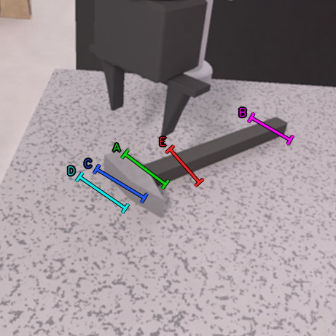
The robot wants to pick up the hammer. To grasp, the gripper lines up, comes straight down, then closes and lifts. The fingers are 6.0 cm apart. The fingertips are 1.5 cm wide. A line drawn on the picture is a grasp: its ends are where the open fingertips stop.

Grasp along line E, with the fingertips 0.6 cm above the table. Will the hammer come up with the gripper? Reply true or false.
true
